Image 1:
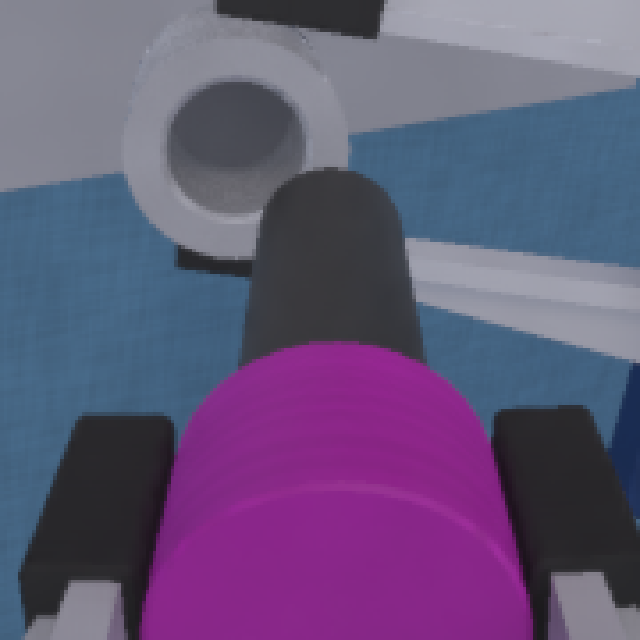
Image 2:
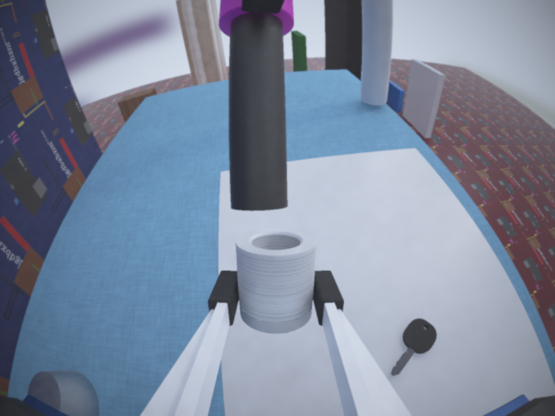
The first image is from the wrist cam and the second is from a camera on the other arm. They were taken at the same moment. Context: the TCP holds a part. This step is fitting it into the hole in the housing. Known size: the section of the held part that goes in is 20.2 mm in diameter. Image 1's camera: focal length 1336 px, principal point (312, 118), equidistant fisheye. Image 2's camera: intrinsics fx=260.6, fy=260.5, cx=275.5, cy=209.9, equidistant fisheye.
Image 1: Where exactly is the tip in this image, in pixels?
(330, 237)
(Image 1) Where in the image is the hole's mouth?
(236, 150)
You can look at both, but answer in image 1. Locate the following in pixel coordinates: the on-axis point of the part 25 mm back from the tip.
(331, 303)
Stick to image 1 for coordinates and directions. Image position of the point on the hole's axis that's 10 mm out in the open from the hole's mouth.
(238, 168)
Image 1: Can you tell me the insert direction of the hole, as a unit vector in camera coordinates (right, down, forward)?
[-0.08, -0.23, 0.97]
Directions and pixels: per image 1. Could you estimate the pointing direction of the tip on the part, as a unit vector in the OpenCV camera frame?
[0.01, -0.24, 0.97]
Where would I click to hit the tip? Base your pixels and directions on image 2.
(259, 206)
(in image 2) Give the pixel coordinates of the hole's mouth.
(275, 239)
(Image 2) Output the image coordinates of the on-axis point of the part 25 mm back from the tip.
(257, 136)
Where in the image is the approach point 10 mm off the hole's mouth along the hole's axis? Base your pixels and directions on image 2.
(275, 216)
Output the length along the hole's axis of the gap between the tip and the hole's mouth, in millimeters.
17 mm
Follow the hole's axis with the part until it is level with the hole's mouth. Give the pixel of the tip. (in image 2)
(260, 252)
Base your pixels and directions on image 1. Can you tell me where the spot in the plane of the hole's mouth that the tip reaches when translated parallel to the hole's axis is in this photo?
(319, 201)
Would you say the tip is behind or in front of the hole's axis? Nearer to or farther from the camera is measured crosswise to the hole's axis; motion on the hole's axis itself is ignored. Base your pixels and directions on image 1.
behind
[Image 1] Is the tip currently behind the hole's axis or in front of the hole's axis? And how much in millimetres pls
behind, 10 mm
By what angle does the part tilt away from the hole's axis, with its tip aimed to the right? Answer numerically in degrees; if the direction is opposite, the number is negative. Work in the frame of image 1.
5.2
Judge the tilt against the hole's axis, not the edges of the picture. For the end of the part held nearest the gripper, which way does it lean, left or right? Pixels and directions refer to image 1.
left
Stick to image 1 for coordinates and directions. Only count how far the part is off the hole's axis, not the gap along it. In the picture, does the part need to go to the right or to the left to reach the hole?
It needs to go to the left.
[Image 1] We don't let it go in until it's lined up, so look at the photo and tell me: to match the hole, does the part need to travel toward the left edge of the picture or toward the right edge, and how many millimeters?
Toward the left edge, 11 mm
